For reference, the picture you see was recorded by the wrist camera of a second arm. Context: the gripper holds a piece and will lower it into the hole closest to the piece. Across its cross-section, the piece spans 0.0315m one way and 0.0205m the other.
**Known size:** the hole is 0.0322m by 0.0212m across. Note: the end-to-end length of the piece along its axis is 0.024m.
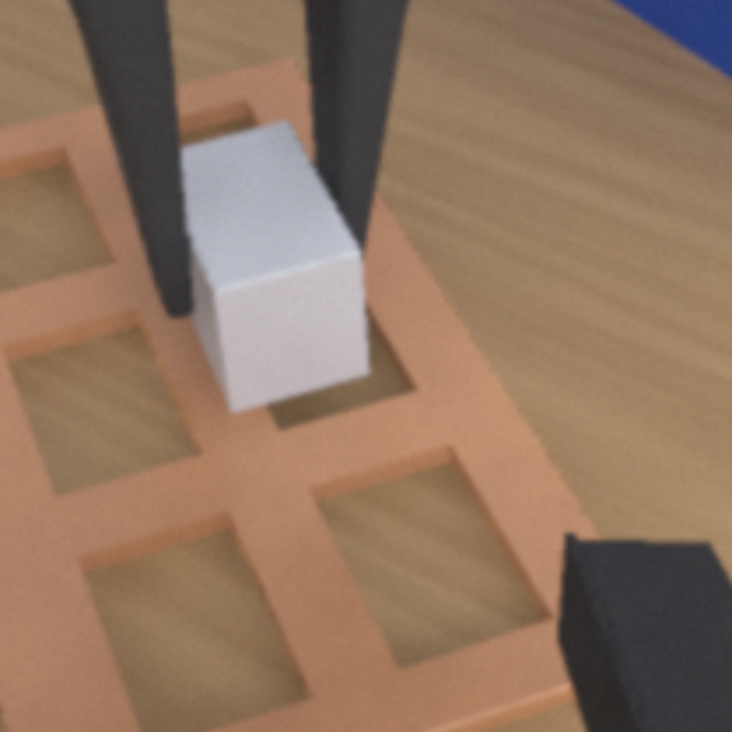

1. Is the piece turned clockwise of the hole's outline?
Yes.
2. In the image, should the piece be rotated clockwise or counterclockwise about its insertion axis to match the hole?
counterclockwise
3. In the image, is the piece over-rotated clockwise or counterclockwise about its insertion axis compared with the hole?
clockwise
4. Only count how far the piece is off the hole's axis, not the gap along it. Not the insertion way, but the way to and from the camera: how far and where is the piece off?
2 mm too far from the camera
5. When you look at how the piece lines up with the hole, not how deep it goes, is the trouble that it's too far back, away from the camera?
Yes
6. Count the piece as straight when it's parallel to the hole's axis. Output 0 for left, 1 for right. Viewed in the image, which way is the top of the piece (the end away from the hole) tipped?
0
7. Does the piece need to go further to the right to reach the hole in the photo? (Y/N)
Y
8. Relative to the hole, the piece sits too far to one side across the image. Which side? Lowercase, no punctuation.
left
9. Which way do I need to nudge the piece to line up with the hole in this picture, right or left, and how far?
Right, 6 mm
